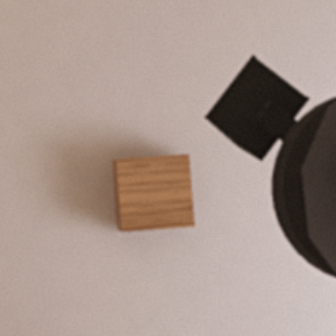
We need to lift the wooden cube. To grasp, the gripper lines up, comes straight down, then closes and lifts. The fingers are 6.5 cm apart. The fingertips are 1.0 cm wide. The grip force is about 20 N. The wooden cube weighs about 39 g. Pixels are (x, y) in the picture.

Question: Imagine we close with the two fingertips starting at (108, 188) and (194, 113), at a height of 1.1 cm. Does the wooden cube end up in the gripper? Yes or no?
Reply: No
